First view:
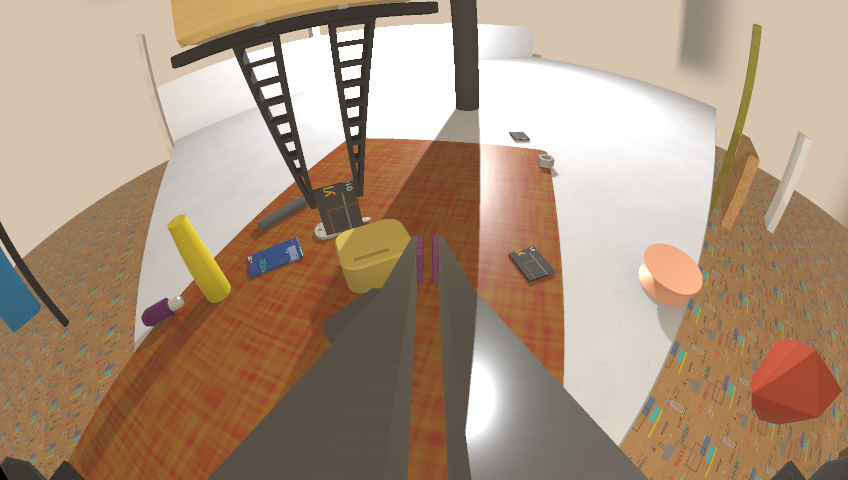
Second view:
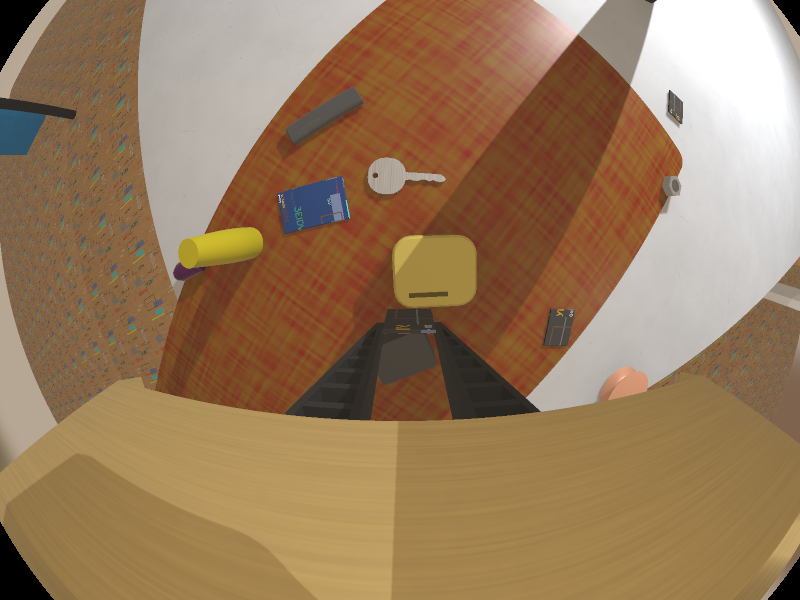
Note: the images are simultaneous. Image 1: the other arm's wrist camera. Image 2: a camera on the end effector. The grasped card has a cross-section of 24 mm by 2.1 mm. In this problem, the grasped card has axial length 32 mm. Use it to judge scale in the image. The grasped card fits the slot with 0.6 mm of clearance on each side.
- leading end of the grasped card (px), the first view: [345, 229]
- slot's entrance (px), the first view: [371, 254]
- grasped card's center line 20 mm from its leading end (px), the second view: [409, 322]
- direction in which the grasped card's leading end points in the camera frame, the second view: [0.00, -0.24, 0.97]
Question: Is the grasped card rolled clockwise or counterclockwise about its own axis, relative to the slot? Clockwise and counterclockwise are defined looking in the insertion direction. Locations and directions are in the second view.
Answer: clockwise
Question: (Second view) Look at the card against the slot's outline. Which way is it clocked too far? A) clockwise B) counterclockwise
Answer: A
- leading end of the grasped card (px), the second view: [409, 310]
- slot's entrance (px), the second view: [428, 294]
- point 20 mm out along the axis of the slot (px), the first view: [365, 231]
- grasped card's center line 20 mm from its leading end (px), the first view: [337, 202]
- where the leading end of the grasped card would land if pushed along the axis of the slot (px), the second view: [408, 298]
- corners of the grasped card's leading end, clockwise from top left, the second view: [387, 308], [431, 309], [430, 312], [387, 312]
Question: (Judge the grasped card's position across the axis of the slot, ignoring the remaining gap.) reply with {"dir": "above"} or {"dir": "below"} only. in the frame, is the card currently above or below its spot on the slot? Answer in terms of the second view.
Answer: {"dir": "below"}
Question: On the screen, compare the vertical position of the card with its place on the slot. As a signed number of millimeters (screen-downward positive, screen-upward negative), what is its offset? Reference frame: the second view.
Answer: +2.5 mm
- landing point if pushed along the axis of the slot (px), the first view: [354, 262]
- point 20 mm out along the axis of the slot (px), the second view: [431, 302]
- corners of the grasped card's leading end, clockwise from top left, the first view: [326, 234], [363, 223], [363, 225], [326, 236]
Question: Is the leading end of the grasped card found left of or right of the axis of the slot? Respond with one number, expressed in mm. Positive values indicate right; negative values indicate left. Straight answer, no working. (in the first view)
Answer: -12.6
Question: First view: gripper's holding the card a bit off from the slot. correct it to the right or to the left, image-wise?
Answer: to the right
